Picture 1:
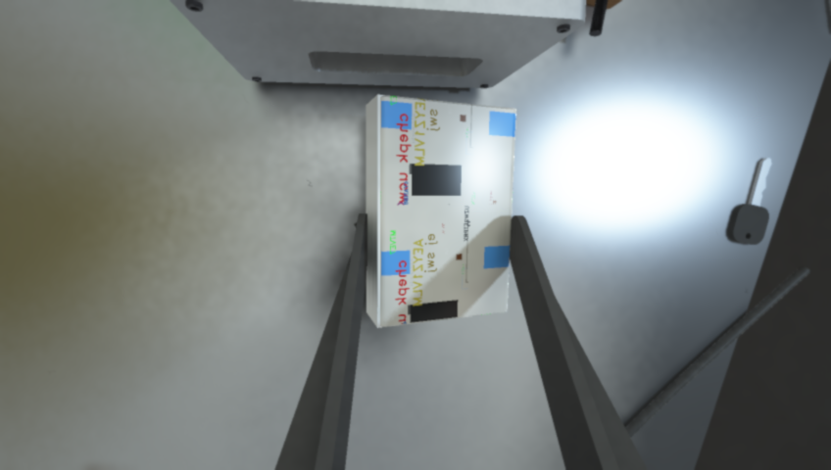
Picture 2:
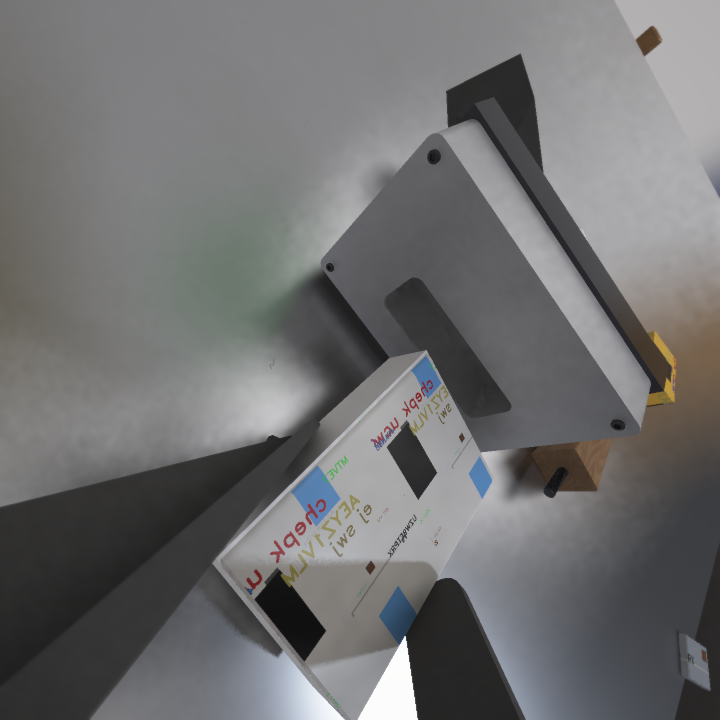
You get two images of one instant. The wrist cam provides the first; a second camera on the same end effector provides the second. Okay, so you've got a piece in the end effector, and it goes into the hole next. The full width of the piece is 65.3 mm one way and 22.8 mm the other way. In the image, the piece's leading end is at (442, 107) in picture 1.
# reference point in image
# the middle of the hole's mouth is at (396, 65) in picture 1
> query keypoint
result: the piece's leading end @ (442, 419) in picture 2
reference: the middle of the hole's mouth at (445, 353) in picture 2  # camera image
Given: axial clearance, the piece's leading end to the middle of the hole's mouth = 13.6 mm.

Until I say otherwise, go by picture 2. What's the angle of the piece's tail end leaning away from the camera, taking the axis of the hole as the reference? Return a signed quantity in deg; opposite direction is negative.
-1

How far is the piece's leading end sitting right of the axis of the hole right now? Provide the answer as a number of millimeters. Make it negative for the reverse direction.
15.8

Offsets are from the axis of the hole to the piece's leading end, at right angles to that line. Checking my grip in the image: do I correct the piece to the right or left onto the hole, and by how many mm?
Left, 15.8 mm

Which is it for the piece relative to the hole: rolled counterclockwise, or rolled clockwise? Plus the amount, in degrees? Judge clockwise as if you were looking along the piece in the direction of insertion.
clockwise, 10°

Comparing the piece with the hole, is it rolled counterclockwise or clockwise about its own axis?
clockwise

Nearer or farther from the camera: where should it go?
nearer

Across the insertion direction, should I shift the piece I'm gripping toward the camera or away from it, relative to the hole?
I should shift it toward the camera.

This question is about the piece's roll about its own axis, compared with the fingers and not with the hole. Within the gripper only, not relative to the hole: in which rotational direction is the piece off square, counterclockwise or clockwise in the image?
Clockwise

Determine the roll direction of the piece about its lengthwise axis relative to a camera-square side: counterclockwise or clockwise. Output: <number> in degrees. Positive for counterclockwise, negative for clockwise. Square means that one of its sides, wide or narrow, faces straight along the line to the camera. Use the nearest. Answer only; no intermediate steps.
-36

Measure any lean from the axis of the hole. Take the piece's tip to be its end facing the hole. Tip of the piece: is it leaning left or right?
Right.

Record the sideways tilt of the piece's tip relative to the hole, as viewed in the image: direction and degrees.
Right, 2°
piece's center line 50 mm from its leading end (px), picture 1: (440, 218)
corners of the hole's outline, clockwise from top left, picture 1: (306, 50), (486, 58), (466, 76), (313, 71)
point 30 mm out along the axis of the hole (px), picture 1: (397, 141)
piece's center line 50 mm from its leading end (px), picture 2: (371, 508)
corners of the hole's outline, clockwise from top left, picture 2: (380, 300), (416, 273), (515, 410), (469, 419)
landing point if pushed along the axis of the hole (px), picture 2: (456, 399)
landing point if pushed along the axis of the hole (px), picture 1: (442, 75)
